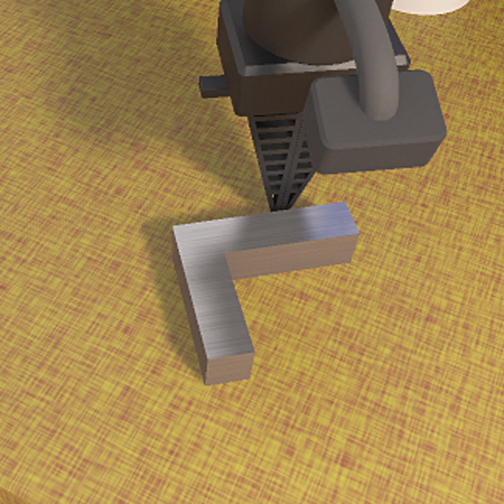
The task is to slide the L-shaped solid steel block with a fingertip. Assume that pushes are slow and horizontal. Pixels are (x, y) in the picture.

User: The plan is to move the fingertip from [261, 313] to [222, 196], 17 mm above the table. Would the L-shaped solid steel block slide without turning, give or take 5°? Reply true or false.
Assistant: true
